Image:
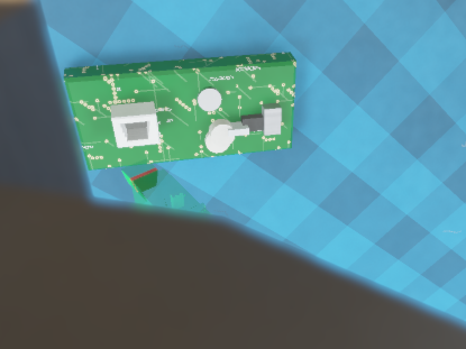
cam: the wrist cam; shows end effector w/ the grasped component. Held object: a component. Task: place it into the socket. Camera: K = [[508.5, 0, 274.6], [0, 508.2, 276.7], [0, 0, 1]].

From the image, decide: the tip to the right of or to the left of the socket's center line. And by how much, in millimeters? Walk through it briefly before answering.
Tip at [134, 170], socket at [136, 131]
Gap along the axis ≈ 21.1 mm
Pushed straight in, it lands at [130, 130]
Its miss has a component of 5.9 px to the left
Scale that way ≈ 3.65 px/mm
Offset = 5.9 / 3.65 = 1.6 mm
Final answer: 1.6 mm left

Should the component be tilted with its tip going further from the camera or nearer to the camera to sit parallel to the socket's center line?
further

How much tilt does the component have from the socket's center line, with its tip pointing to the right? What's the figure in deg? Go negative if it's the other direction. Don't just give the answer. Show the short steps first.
Tip at [134, 170]
10 mm back along its center line: [155, 191]
If it were straight, that would be at [137, 193]
The difference has a component of 18.4 px to the right
At about 4.24 px/mm, that's 18.4 / 4.24 = 4.3 mm
Its rear end leans asin(4.3 / 10) = 25° that way, so its tip points to the left
Final answer: -25

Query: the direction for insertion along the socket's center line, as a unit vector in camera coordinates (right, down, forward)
[-0.25, -0.68, 0.69]

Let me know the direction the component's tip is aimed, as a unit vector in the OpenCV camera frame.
[-0.63, -0.61, 0.47]
